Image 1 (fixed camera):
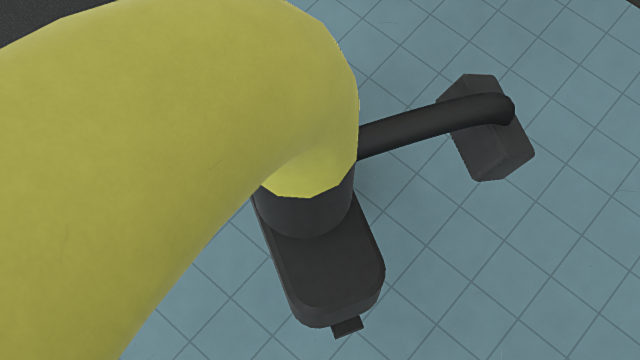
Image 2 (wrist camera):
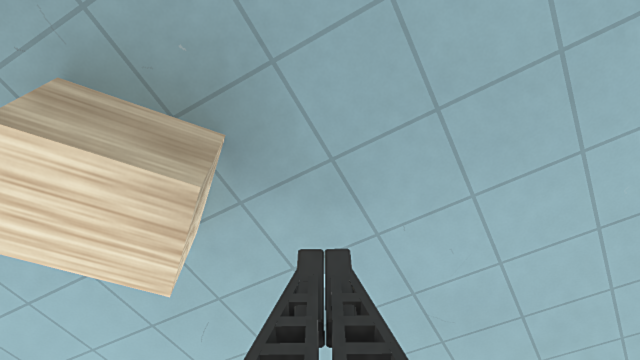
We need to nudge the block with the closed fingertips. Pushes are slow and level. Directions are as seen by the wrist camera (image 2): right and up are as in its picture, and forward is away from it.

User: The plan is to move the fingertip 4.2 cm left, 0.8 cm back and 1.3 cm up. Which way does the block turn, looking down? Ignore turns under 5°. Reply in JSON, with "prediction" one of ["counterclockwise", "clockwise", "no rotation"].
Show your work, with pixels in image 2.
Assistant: The push goes from (324, 261) to (175, 221).
In image 2, it goes mostly left.
The center of mass is at (115, 189). Projected to the push's height, it's at (107, 199).
The push's line passes through the center of mass.
Pushing left, through the center of mass, slides it with almost no turn.
Answer: {"prediction": "no rotation"}
